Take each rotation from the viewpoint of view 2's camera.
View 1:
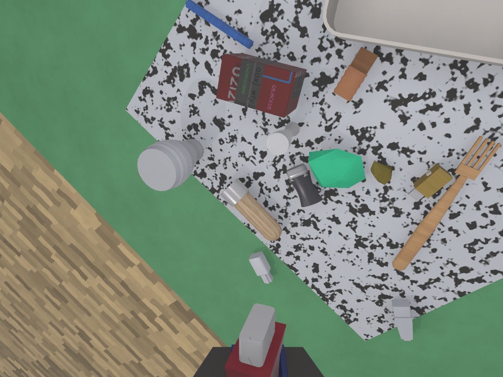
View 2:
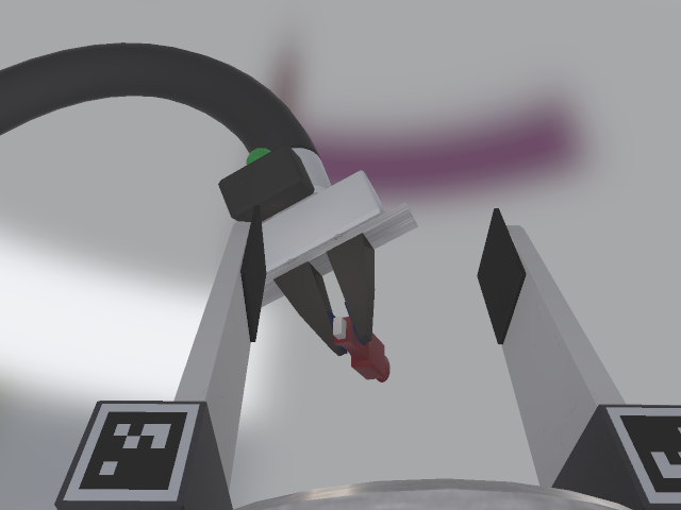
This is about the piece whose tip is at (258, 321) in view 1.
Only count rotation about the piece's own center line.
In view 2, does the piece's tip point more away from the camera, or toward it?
Toward
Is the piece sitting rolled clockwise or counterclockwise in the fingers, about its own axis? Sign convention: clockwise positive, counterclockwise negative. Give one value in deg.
18.8
